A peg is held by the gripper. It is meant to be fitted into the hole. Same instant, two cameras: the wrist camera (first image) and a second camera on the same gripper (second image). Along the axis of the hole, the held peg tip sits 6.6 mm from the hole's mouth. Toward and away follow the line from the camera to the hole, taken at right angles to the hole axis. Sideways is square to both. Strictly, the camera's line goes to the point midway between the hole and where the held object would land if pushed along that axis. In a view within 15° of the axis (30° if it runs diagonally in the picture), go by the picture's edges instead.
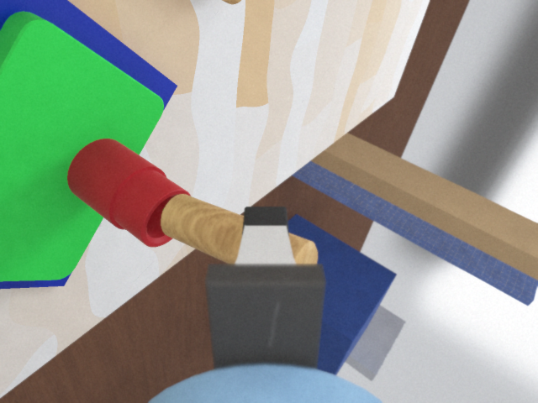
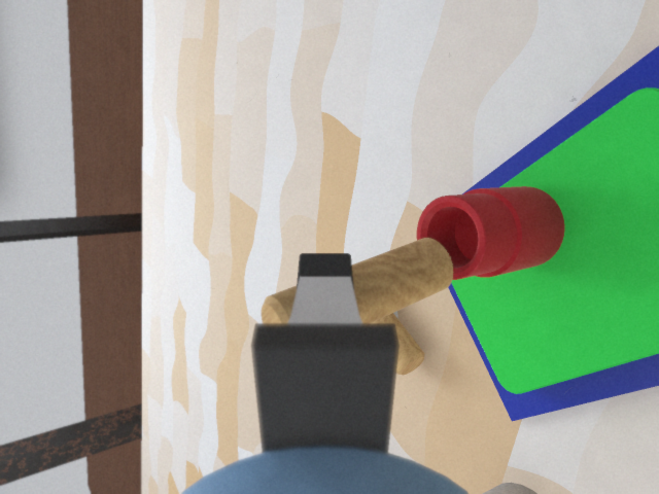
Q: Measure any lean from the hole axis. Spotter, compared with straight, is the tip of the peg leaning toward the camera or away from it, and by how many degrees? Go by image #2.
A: Toward the camera, 9°

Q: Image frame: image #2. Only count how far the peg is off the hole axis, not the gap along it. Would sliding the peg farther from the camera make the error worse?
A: Yes

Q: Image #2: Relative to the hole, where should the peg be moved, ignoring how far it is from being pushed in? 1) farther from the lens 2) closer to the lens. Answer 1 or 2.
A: 2

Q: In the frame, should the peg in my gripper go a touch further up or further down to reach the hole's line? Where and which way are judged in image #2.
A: up

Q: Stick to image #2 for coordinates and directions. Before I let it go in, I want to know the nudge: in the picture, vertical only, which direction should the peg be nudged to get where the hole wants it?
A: Up

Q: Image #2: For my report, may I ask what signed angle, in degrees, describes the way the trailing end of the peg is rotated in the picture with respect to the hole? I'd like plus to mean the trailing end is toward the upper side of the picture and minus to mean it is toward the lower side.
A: -9°

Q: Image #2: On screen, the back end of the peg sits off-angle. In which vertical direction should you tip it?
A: Up
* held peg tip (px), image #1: (174, 214)
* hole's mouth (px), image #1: (168, 219)
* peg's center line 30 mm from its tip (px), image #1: (224, 234)
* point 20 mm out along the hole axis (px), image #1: (197, 239)
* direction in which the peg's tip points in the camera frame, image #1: [-0.83, -0.28, 0.48]
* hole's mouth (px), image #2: (448, 238)
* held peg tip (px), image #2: (436, 262)
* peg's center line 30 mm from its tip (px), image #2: (375, 287)
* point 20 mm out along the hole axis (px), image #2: (413, 243)
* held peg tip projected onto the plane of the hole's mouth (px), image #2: (446, 260)
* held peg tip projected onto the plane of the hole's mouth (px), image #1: (165, 207)
